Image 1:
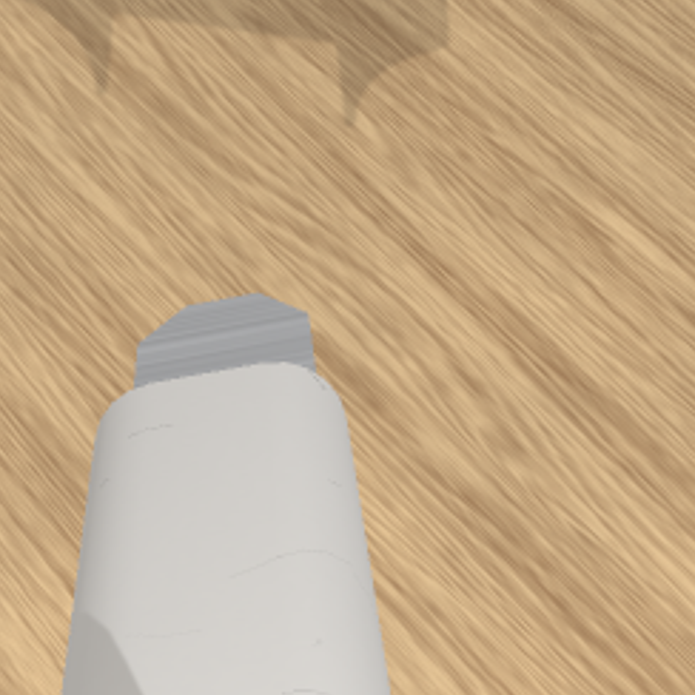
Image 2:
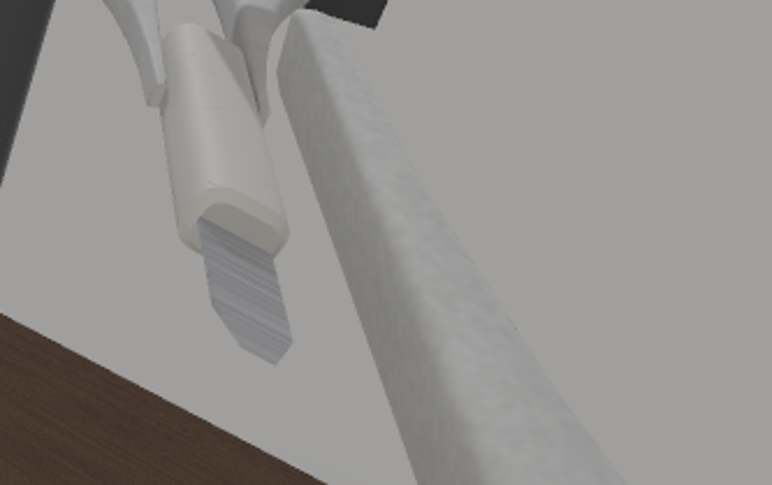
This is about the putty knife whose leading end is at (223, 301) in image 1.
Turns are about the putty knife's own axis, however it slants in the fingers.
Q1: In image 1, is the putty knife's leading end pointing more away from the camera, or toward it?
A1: away

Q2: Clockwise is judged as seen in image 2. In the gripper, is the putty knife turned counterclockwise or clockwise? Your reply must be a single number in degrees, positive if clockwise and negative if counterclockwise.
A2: +13
